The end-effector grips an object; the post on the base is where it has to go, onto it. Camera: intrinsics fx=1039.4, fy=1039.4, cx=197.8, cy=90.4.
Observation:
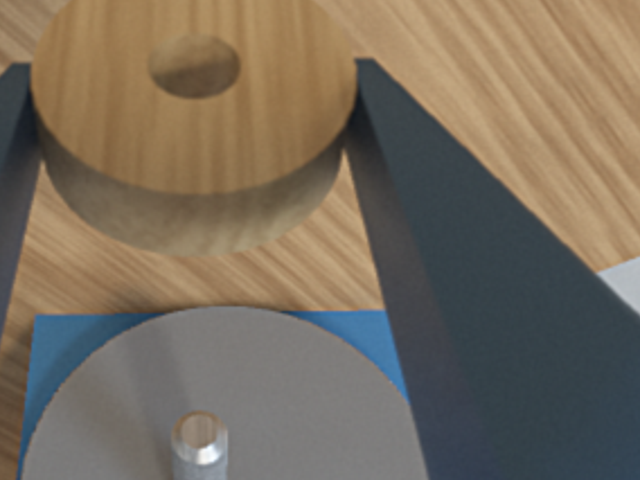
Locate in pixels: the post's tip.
[199, 431]

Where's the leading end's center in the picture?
[192, 131]

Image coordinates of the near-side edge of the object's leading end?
[193, 258]

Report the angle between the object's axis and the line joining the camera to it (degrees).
41

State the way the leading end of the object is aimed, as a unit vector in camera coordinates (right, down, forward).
[-0.02, 0.68, 0.73]

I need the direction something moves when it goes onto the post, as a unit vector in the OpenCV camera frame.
[0.01, 0.71, 0.70]

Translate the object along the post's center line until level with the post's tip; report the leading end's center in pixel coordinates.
[196, 422]

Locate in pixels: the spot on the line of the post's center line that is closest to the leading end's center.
[196, 141]

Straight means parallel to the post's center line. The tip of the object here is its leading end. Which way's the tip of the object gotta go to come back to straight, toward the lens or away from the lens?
Toward

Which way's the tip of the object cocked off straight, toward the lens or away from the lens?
Away

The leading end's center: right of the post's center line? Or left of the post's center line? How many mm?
1 mm left

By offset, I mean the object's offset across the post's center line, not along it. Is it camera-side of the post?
No.

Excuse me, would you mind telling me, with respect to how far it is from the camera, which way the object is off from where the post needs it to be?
Too far from the camera

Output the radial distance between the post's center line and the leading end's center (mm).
2

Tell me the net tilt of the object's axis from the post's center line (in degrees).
3
